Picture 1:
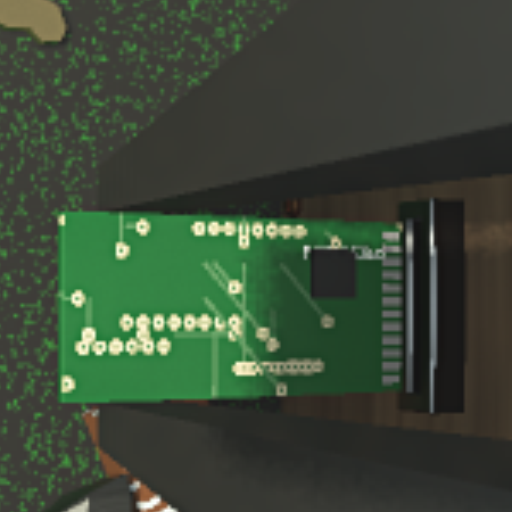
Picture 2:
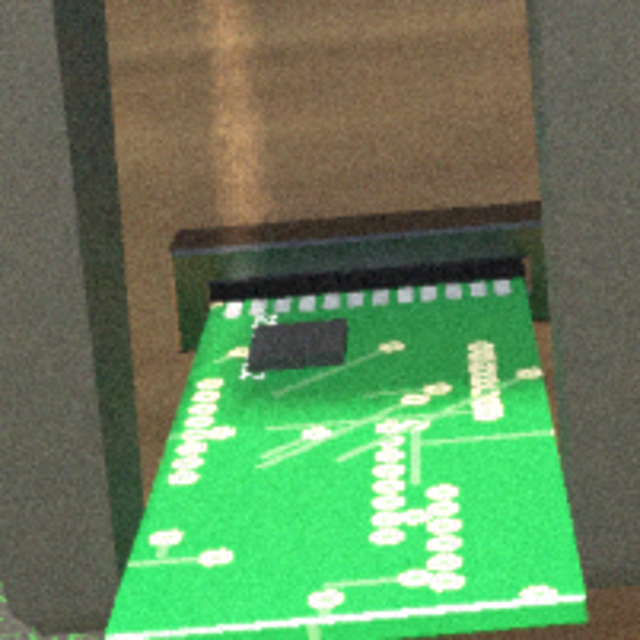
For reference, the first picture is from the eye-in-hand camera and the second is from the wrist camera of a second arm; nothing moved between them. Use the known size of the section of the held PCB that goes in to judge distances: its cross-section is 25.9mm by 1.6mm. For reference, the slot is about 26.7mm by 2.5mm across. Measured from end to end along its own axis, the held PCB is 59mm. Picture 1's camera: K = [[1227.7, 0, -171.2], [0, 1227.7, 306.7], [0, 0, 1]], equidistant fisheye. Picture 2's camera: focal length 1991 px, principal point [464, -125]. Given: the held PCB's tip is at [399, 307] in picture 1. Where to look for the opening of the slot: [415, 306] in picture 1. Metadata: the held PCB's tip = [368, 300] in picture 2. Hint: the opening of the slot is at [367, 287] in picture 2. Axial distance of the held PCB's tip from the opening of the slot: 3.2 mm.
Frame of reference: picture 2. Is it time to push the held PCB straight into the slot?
Yes. It's lined up and straight, so push it straight in.
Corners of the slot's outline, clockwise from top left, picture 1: [409, 221], [419, 220], [419, 392], [409, 391]
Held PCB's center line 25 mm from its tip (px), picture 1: [268, 307]
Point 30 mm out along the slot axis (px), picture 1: [258, 306]
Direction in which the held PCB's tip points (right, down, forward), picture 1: [0.98, 0.00, 0.22]
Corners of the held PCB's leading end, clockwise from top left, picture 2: [212, 303], [523, 277], [524, 296], [213, 322]
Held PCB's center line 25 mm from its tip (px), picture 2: [361, 407]
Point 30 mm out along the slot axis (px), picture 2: [359, 415]
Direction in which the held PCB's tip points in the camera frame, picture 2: [-0.03, -0.09, 1.00]
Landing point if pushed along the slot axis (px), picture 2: [369, 288]
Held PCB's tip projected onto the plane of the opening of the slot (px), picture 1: [414, 307]
